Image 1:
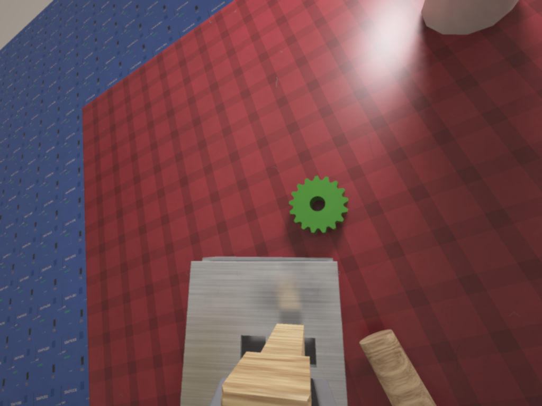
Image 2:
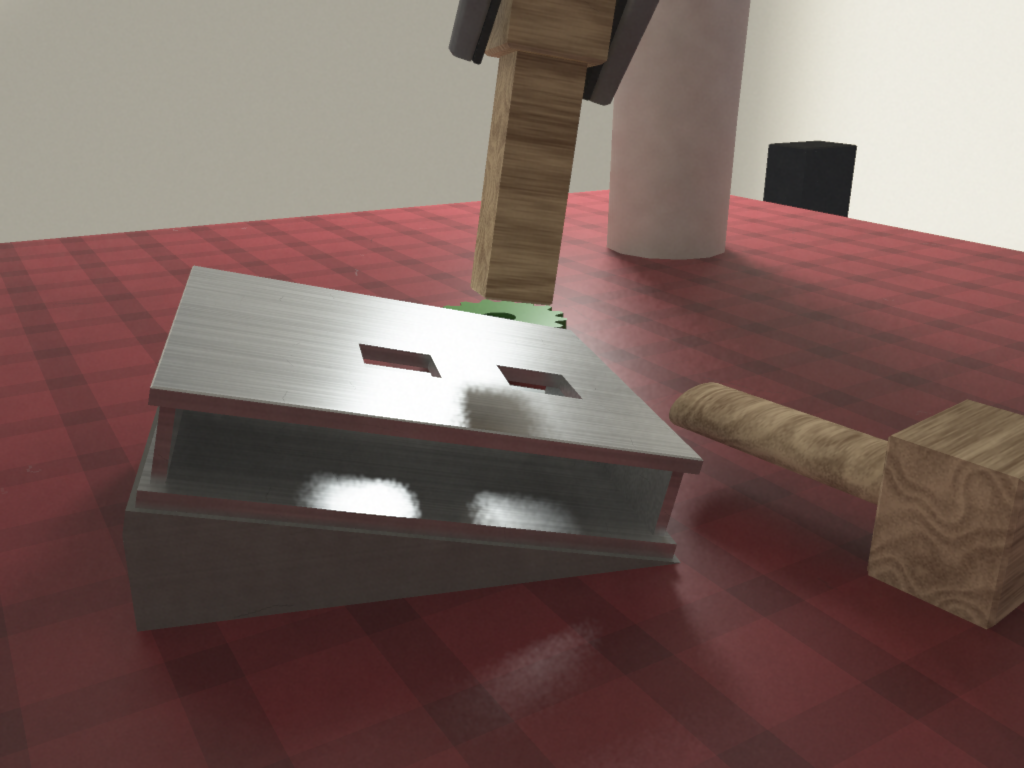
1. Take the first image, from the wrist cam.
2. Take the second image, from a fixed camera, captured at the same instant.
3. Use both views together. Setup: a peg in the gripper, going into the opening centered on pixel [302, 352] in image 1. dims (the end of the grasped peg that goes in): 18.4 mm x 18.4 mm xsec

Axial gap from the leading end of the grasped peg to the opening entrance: 18 mm
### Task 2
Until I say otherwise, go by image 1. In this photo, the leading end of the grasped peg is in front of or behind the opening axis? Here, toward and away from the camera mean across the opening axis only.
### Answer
In front
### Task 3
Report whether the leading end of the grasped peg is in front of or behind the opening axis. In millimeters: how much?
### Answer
15 mm in front
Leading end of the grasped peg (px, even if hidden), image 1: (290, 339)
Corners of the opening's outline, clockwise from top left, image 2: (495, 364), (561, 374), (583, 399), (512, 388)
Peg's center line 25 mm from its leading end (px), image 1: (286, 354)
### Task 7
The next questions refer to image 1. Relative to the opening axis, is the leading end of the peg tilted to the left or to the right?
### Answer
Right
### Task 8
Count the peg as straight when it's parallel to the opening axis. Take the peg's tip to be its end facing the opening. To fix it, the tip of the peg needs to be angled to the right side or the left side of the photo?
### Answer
It needs to be angled to the left side.
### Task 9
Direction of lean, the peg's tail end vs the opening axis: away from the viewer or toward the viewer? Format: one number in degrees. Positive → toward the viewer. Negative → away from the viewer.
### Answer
+5.7
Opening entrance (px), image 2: (538, 381)
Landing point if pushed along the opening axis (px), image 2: (495, 358)
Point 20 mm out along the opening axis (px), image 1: (304, 367)
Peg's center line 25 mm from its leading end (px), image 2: (522, 204)
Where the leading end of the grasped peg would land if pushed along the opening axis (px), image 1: (290, 329)
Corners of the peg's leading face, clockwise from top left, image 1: (277, 324), (302, 325), (303, 355), (278, 353)
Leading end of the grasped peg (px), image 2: (510, 297)
